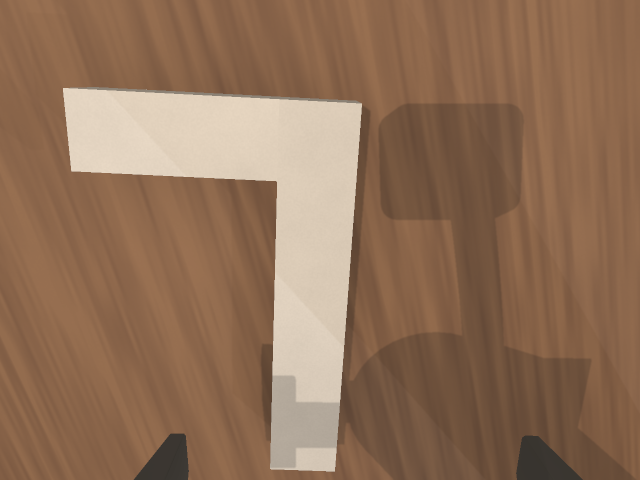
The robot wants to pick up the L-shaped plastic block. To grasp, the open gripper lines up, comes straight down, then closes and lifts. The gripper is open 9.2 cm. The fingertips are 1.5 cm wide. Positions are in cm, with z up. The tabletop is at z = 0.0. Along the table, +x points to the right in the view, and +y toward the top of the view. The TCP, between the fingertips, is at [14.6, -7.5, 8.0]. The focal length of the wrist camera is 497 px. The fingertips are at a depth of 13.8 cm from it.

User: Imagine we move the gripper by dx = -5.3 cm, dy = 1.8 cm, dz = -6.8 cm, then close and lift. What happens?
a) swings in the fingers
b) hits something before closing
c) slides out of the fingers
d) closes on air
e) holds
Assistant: b

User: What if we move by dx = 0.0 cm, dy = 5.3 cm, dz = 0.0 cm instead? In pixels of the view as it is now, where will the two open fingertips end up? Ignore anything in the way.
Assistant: [169, 274] and [545, 278]

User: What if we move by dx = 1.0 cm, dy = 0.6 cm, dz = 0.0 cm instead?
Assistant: [222, 434] and [558, 437]

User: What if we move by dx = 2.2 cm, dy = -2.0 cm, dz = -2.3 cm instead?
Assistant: [274, 452] and [549, 453]

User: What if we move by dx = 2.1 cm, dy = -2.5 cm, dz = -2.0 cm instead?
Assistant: [272, 472] and [550, 474]

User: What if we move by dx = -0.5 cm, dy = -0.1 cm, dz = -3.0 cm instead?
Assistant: [194, 391] and [468, 393]

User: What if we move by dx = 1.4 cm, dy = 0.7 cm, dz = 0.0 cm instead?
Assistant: [237, 432] and [573, 434]
